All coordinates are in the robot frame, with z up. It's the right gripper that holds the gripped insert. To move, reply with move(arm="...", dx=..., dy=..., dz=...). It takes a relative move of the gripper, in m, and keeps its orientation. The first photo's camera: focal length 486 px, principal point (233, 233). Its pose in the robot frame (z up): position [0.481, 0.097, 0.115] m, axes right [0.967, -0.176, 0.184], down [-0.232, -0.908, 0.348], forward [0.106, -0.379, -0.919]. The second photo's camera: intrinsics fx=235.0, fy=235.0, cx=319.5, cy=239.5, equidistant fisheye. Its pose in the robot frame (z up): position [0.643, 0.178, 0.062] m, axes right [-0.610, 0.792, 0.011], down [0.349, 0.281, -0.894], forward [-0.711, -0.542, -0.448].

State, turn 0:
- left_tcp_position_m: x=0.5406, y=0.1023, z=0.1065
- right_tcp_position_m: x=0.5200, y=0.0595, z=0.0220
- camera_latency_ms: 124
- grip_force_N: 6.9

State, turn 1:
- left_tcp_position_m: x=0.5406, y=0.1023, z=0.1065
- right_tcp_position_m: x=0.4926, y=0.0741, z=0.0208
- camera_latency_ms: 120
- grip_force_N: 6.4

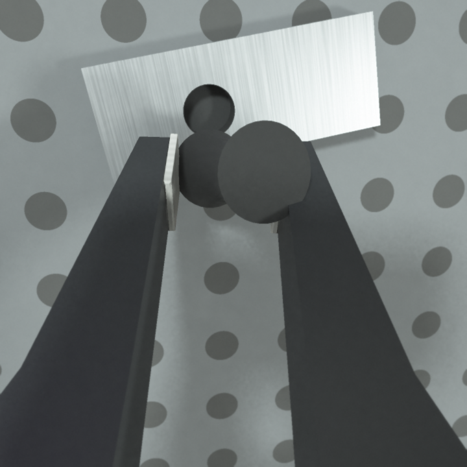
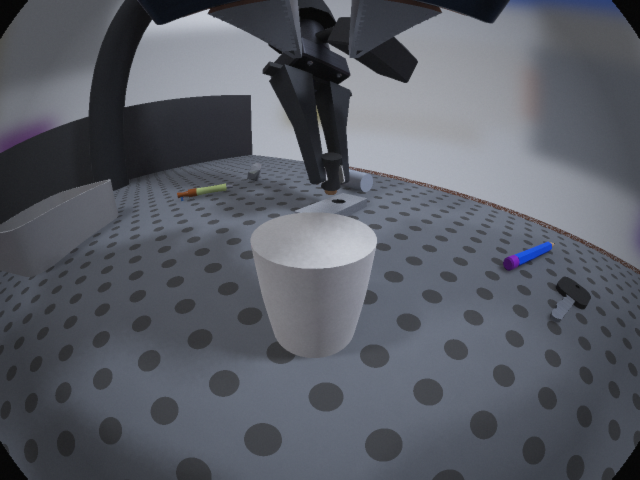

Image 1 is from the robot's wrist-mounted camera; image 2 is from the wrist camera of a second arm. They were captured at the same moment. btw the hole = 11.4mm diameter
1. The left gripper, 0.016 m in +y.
move(arm="left", dx=0.0000, dy=0.0160, dz=0.0000)

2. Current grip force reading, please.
6.4 N
